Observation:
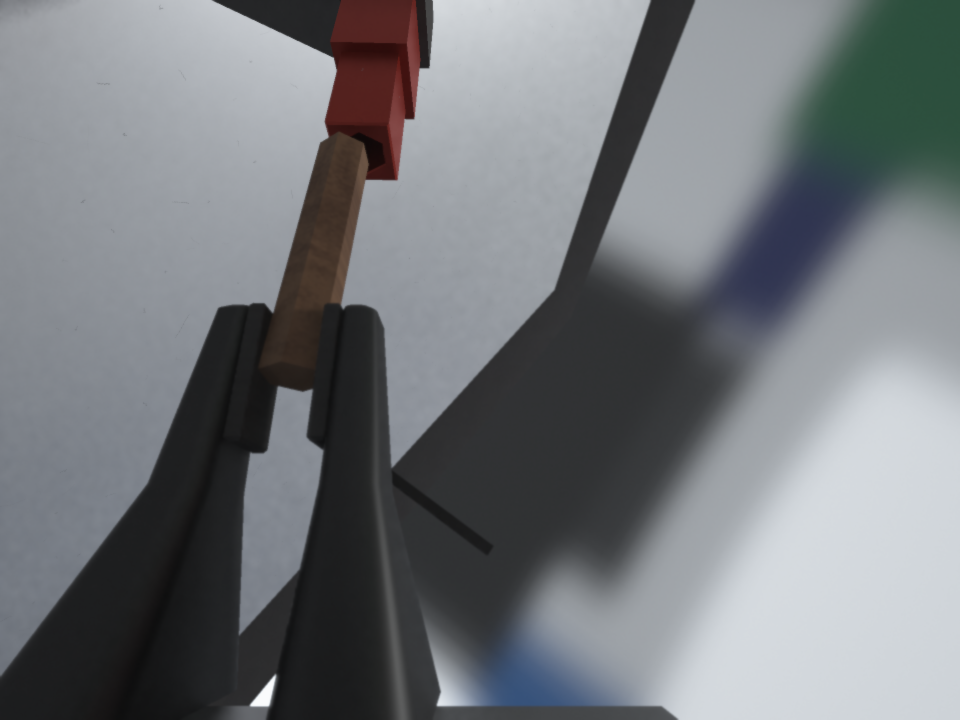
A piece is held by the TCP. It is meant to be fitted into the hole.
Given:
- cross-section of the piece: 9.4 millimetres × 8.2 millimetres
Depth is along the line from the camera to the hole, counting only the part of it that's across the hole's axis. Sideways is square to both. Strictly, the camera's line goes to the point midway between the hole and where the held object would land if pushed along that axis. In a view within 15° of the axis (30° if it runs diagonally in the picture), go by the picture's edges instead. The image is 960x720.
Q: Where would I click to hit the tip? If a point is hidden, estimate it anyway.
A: x=344, y=153

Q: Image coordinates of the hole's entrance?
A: x=363, y=154

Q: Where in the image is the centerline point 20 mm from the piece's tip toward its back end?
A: x=326, y=230

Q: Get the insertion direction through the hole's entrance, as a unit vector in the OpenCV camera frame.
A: [0.00, -0.87, 0.50]

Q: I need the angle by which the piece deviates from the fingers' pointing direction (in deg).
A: 7

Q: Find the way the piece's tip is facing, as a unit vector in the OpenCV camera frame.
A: [0.02, -0.87, 0.49]

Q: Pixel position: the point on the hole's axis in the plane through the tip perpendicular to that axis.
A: x=359, y=176

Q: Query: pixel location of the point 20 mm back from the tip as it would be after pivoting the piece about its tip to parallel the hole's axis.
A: x=329, y=230

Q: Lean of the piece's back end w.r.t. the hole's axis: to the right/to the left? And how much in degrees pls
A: 1° left

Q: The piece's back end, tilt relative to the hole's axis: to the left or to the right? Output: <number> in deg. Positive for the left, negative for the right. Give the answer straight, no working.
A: 1

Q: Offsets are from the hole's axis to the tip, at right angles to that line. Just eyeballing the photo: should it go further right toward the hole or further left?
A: It should go further right.

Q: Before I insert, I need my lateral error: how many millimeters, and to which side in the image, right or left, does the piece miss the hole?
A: 3 mm, left

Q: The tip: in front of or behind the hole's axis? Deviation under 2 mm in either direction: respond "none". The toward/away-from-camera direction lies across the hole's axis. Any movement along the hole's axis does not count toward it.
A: In front

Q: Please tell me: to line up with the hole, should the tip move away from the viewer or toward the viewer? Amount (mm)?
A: 4 mm away

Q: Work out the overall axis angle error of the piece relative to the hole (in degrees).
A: 1
